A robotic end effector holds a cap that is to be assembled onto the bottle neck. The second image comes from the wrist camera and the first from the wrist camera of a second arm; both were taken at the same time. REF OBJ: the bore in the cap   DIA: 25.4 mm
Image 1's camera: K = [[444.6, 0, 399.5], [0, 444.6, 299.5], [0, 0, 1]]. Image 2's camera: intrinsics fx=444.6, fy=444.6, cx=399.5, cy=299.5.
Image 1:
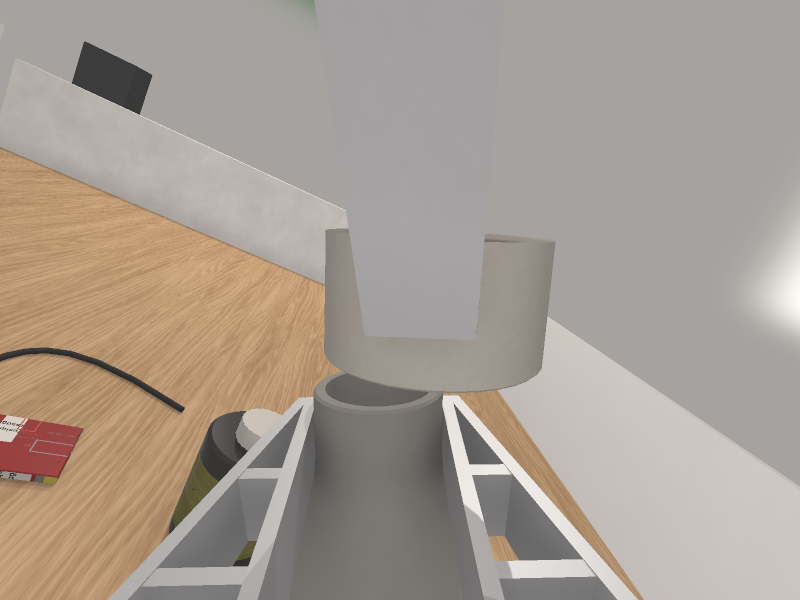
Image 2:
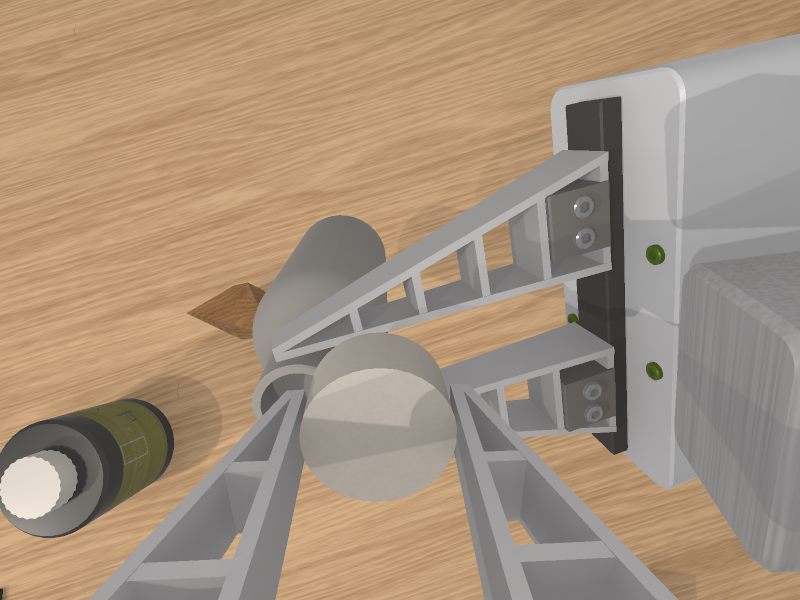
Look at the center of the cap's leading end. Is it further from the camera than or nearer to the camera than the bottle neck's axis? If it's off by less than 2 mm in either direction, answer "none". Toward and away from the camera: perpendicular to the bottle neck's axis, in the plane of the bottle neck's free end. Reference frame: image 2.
Nearer
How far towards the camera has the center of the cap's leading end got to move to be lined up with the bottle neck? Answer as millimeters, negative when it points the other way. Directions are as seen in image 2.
-16
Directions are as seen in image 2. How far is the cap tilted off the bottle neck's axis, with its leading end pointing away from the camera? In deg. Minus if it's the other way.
+3.0
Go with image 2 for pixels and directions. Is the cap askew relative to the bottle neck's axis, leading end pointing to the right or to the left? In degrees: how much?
0.4° left
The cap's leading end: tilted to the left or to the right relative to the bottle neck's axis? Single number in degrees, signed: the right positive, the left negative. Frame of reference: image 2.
-0.4
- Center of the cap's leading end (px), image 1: [431, 352]
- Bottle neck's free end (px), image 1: [378, 385]
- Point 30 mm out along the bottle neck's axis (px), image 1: [376, 223]
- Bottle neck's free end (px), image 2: [300, 407]
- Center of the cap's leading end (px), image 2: [378, 393]
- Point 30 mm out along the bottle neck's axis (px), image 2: [273, 502]
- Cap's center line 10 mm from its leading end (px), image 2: [378, 420]
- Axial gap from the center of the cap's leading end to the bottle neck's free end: 13 mm
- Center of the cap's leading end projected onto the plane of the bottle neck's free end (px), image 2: [378, 363]
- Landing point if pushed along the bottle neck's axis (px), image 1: [430, 439]
